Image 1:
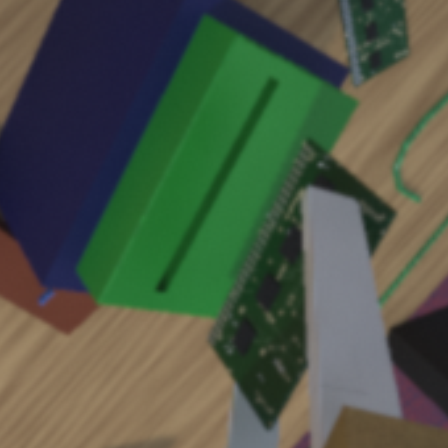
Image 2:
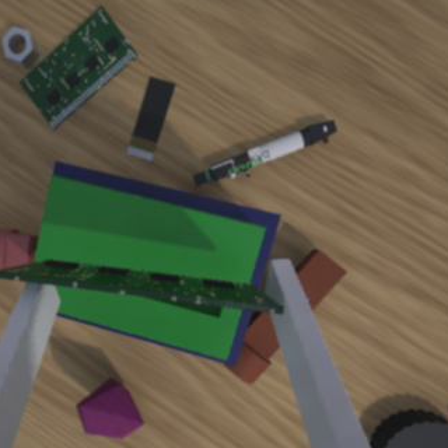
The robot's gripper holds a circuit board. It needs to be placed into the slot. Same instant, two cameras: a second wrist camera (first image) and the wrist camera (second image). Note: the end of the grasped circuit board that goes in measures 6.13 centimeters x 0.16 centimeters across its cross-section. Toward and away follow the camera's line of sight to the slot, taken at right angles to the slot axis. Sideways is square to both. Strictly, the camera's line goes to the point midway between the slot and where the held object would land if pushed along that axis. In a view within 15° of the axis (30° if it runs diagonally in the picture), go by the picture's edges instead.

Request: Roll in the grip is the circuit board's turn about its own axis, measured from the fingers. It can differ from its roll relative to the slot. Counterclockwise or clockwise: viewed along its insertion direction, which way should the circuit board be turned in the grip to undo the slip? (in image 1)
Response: It should be turned counterclockwise in the grip.
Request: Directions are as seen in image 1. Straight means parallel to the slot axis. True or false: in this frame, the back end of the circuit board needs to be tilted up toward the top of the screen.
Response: True
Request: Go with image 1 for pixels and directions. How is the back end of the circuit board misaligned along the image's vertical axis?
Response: Tilted down
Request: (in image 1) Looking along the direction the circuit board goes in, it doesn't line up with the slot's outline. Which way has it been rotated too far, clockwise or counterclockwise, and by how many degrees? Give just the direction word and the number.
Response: counterclockwise 7
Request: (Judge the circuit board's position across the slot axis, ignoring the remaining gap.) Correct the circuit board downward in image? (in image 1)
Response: No
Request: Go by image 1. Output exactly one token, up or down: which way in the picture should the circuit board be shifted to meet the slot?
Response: up
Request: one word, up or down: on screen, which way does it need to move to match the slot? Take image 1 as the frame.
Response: up
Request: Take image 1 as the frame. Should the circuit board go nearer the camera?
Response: Yes
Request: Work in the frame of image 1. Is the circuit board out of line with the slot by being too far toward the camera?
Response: No
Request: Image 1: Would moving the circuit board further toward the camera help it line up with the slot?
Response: Yes
